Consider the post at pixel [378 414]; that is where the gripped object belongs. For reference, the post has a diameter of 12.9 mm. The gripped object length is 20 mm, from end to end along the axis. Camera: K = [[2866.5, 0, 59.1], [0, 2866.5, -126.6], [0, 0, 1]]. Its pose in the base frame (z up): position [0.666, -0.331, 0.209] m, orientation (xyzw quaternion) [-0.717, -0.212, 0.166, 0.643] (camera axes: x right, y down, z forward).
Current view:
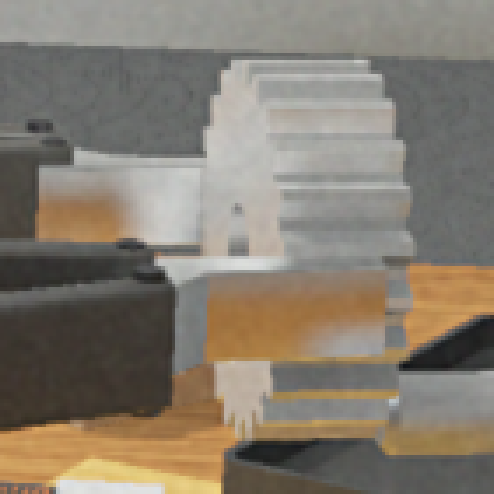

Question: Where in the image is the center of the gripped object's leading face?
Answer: (360, 247)
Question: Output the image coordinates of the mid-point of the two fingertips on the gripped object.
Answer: (323, 250)
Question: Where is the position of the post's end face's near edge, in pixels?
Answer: (386, 415)
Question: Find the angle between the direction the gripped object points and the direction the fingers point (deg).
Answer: 0
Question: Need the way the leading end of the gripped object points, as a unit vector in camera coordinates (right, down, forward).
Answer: [0.99, 0.01, 0.17]
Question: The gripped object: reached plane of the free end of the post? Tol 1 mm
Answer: no
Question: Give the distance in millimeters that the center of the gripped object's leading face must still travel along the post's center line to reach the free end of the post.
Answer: 2.6 mm
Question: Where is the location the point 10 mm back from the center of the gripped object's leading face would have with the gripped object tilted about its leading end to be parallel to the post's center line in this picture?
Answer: (299, 247)
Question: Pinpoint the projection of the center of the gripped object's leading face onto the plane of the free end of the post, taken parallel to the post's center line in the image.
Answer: (376, 247)
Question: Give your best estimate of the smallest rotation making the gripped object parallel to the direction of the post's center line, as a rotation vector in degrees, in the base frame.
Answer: [0, 0, 0]
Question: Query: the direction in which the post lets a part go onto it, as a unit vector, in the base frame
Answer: [0.76, 0.65, 0.00]
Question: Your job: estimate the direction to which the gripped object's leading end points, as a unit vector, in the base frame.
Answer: [0.76, 0.65, 0.00]
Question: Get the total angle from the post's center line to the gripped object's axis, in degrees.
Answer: 0
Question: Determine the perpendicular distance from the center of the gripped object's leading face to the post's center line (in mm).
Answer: 26.3
